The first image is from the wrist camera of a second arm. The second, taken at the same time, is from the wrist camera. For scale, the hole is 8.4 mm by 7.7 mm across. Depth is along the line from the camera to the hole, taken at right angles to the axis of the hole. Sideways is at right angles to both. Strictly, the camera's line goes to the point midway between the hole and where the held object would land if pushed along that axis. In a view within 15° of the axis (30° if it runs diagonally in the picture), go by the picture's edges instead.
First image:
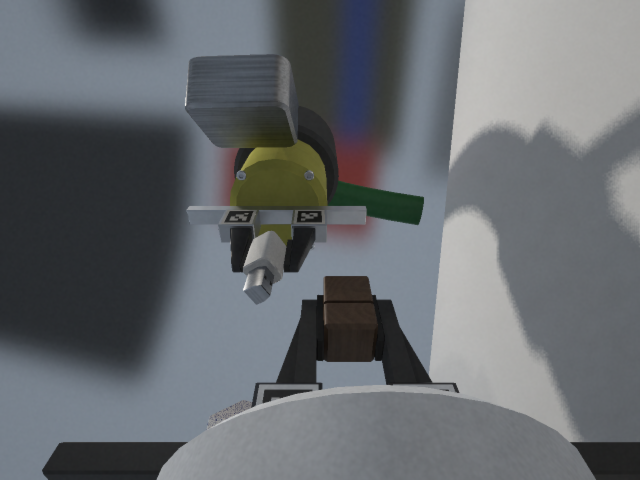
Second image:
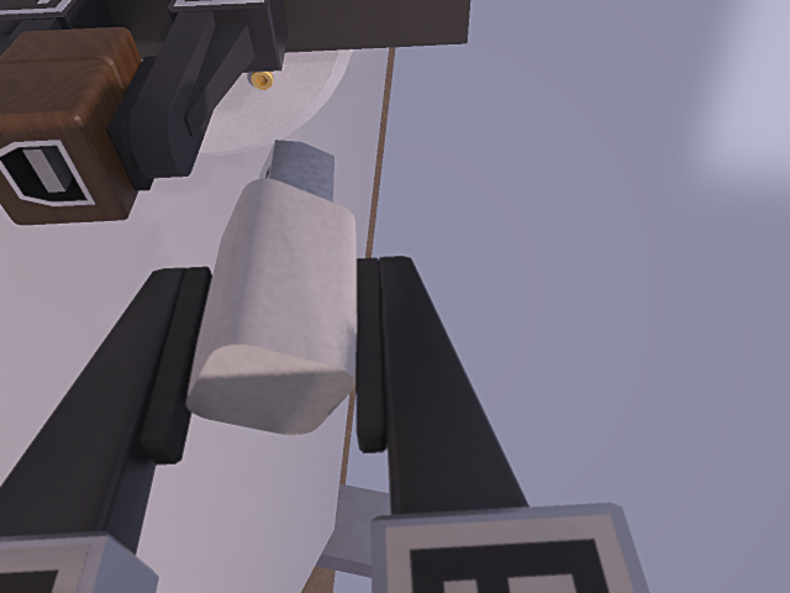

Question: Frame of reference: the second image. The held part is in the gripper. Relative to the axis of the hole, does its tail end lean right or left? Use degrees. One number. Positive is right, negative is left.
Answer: 0.0
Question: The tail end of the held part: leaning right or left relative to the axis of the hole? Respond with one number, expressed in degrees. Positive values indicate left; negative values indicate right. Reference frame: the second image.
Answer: 0.0
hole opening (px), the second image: (42, 175)
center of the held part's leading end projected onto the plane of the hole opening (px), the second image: (295, 166)
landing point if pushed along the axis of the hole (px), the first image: (257, 294)
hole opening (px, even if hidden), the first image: (345, 293)
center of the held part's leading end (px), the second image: (295, 167)
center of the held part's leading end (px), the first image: (257, 294)
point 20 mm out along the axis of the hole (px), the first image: (342, 261)
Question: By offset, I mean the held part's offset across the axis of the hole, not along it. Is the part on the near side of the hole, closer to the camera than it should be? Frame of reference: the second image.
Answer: Yes
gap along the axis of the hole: 0.2 mm
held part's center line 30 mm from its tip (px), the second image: (272, 365)
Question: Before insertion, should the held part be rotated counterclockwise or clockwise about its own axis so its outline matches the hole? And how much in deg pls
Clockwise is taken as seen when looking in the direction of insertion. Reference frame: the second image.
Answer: counterclockwise, 30.8°
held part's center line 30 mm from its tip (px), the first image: (268, 249)
